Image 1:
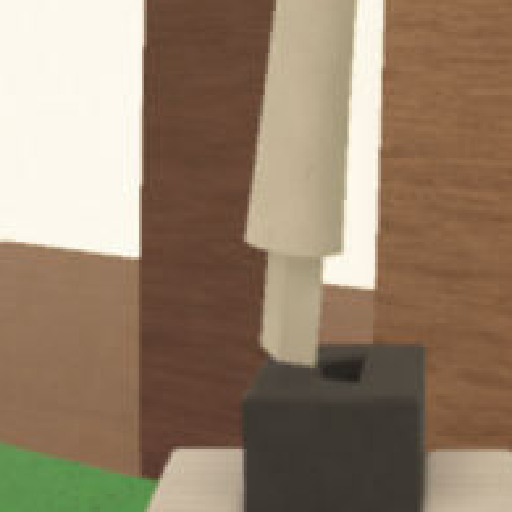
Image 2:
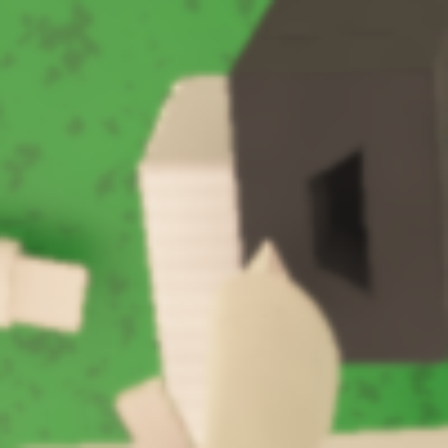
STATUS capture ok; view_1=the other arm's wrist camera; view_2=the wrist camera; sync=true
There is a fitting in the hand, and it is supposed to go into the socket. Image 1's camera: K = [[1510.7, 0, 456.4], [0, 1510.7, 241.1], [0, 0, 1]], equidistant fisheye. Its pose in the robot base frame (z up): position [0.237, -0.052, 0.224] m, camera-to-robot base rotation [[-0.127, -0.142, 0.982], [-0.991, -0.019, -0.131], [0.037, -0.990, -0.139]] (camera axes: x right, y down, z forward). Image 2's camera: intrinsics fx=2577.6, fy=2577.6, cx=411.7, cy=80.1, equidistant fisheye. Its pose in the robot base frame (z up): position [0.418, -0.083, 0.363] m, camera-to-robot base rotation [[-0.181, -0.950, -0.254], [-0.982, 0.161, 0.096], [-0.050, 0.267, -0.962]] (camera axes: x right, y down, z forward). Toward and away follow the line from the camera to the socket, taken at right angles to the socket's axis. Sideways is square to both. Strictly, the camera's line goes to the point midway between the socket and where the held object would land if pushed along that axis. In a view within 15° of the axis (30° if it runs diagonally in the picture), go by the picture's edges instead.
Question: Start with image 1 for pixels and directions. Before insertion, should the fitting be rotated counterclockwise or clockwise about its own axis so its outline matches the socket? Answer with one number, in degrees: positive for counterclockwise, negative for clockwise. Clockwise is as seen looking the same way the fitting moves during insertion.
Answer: -21
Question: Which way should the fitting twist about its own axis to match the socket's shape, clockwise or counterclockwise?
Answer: clockwise
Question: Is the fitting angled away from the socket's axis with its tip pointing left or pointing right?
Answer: left
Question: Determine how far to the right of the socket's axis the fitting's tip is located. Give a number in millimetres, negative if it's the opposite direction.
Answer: -4.6
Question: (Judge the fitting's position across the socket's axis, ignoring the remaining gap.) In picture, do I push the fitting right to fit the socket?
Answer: Yes
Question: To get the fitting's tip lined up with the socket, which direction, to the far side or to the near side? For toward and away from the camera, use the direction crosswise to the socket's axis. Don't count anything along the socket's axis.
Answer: far side
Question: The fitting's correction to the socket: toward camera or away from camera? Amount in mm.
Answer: Away from camera, 4.3 mm.
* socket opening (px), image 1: (340, 368)
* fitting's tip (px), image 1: (285, 353)
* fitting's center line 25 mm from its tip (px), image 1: (311, 52)
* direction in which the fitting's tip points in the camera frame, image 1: [-0.10, 0.99, 0.14]
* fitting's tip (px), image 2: (278, 300)
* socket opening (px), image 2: (338, 223)
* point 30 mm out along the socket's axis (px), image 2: (279, 387)
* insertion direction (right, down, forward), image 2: [0.09, -0.26, 0.96]
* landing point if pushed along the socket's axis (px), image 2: (283, 289)
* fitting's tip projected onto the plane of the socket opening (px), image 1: (285, 380)
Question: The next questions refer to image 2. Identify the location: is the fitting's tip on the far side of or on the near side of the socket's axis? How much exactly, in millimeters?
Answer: far side, 6.0 mm
